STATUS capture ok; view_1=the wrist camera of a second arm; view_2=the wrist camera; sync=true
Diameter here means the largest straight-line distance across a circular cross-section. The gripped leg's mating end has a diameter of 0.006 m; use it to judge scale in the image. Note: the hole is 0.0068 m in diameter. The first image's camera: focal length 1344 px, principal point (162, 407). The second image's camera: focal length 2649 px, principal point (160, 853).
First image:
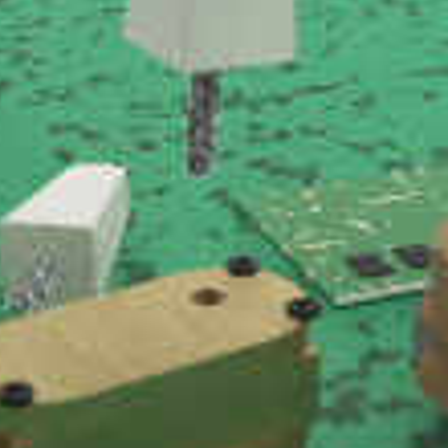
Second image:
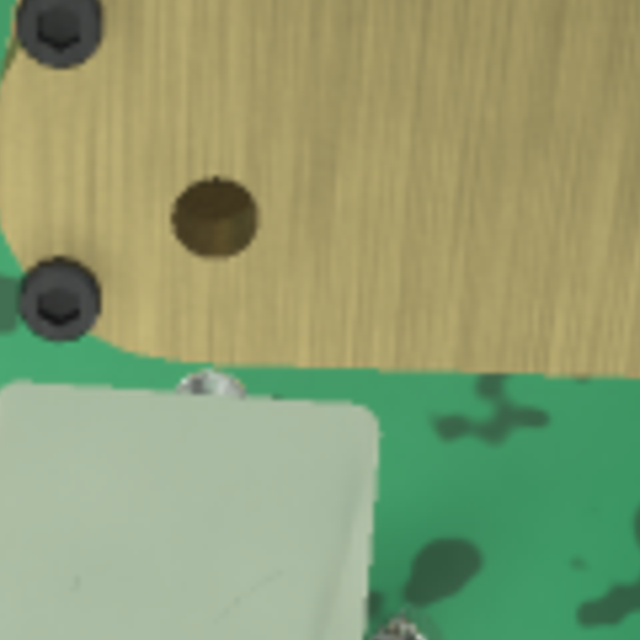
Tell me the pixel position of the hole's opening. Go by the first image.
(208, 297)

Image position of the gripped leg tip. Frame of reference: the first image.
(197, 172)

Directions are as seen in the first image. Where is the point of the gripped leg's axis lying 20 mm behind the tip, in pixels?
(205, 68)

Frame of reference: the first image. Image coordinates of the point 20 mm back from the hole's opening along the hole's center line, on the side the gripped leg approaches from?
(206, 202)

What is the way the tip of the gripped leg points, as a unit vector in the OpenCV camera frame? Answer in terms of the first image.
[-0.06, 0.85, 0.53]

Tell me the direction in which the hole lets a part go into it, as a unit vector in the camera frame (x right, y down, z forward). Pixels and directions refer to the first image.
[0.03, 0.85, 0.53]

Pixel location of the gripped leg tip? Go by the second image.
(211, 407)

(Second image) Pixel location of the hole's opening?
(215, 218)

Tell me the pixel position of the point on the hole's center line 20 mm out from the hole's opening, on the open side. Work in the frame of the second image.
(214, 333)

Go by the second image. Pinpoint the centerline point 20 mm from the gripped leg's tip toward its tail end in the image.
(185, 537)

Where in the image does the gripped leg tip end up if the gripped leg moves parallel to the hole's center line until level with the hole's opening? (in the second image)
(212, 260)

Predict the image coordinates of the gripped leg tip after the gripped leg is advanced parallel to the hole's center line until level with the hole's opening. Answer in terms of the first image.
(199, 290)

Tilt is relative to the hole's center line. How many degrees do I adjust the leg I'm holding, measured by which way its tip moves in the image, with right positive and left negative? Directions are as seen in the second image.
-4°

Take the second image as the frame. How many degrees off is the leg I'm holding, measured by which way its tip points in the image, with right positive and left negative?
4°
